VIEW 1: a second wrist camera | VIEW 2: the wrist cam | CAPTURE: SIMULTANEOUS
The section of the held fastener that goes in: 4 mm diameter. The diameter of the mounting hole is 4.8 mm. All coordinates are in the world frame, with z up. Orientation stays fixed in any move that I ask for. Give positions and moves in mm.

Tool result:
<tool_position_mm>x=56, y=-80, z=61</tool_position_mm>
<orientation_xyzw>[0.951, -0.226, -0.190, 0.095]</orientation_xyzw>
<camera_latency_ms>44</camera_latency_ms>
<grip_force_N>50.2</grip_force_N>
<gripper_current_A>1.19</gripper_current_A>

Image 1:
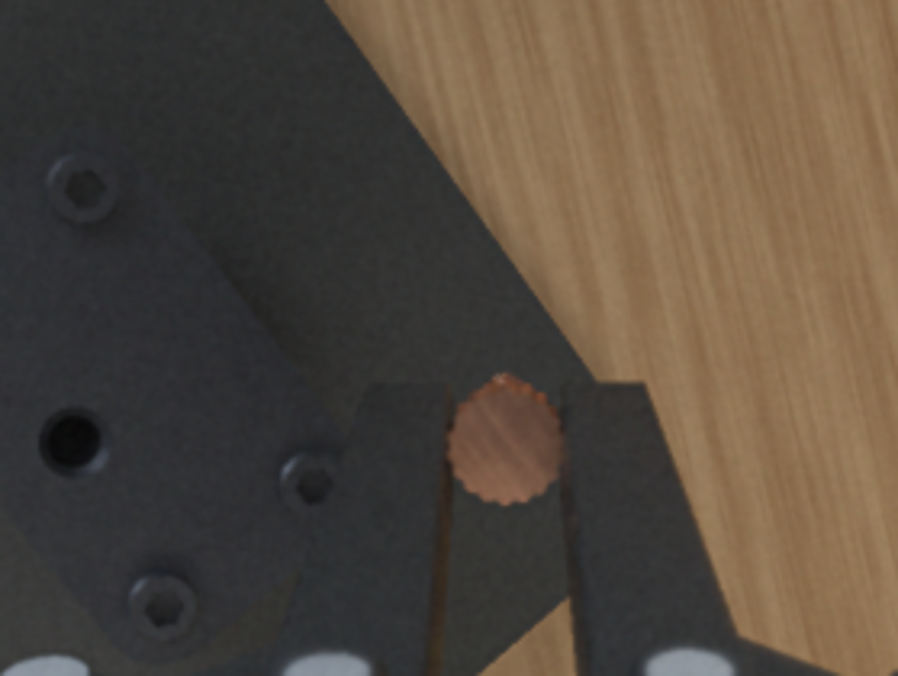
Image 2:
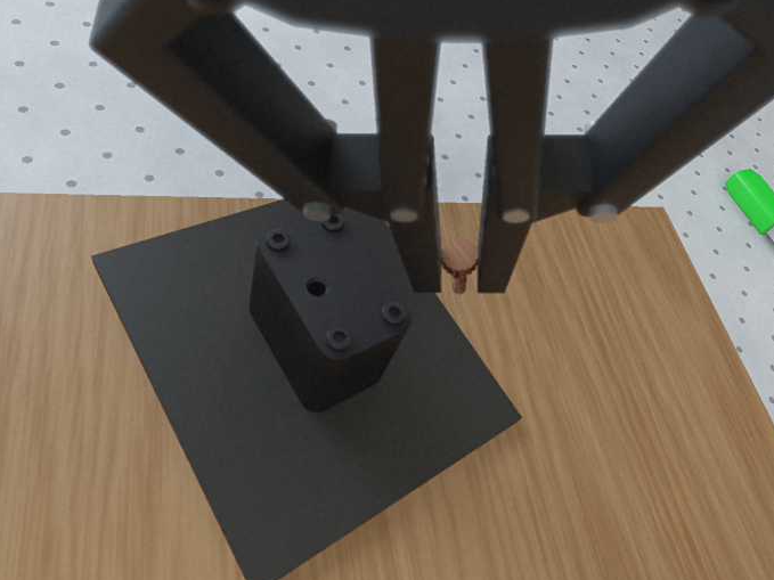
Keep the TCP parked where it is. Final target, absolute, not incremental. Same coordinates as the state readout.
x=56, y=-80, z=61
